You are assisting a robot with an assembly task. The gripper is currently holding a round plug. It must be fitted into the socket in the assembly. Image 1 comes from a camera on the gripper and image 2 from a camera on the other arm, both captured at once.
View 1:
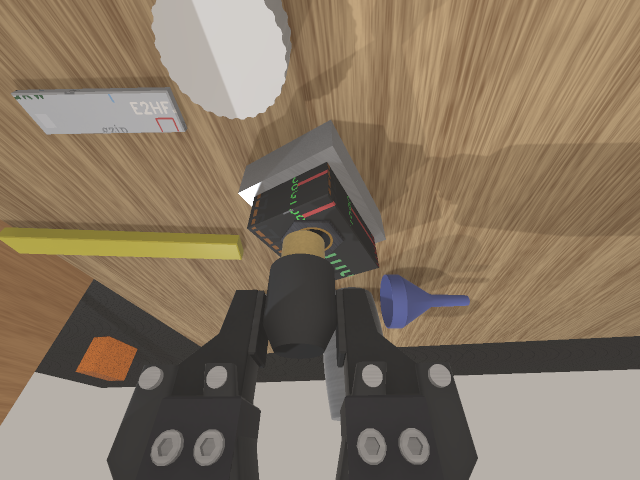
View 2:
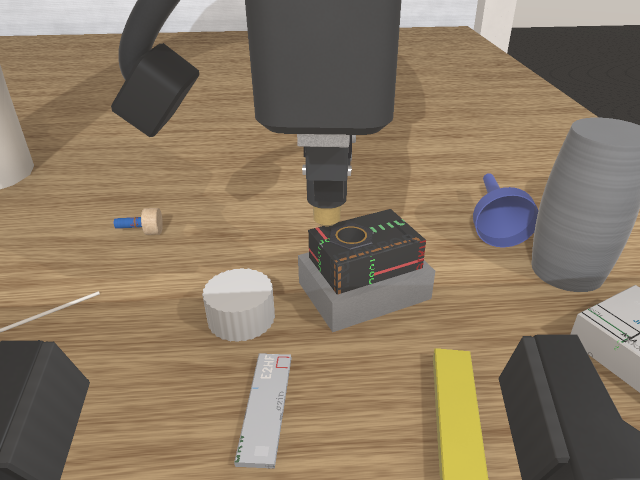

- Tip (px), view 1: (304, 239)
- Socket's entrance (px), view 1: (312, 241)
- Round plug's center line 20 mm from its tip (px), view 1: (301, 288)
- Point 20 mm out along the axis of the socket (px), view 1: (311, 282)
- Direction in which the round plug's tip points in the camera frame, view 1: [0.00, -0.77, 0.63]
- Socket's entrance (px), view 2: (351, 234)
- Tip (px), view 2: (327, 221)
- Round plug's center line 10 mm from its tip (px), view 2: (326, 205)
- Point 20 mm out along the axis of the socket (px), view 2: (352, 203)
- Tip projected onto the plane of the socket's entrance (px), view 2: (327, 236)
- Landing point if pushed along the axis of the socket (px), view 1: (304, 219)
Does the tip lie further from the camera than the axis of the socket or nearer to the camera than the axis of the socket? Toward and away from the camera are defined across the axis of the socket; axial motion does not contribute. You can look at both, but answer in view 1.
Nearer
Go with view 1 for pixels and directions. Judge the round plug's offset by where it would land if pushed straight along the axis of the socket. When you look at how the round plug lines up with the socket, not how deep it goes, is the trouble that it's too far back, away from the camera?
No
